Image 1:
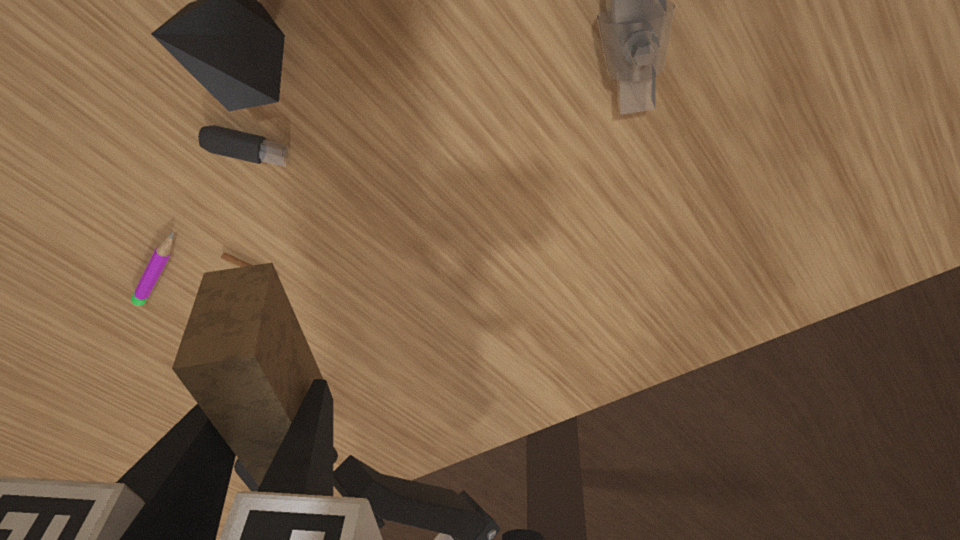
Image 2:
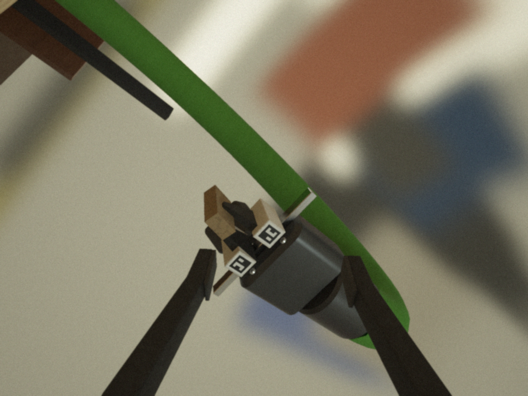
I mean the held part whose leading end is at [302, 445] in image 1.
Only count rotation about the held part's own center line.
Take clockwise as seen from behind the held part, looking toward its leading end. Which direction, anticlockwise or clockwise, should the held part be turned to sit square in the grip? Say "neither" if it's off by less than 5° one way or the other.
Clockwise

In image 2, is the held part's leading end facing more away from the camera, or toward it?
Toward

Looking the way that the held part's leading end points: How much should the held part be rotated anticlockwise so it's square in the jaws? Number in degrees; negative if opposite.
-12

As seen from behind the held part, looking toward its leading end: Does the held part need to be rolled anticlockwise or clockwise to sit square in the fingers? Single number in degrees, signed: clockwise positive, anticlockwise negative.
12
